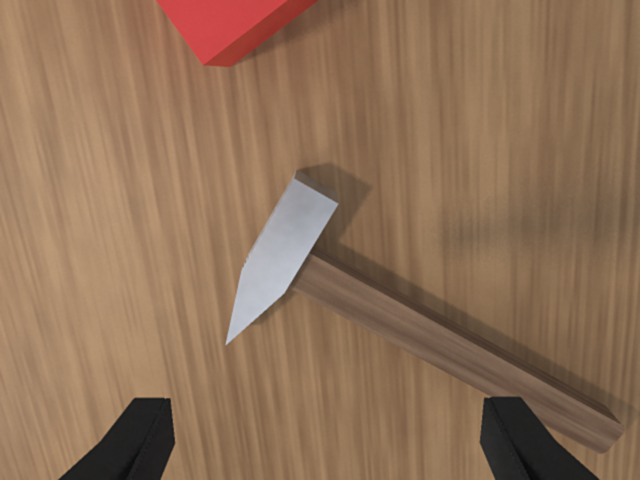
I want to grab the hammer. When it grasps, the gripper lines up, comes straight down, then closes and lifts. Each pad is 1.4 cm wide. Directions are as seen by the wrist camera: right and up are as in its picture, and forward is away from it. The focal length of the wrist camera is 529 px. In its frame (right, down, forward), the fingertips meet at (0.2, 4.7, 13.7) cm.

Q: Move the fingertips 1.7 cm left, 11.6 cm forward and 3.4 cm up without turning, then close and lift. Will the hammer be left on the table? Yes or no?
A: No
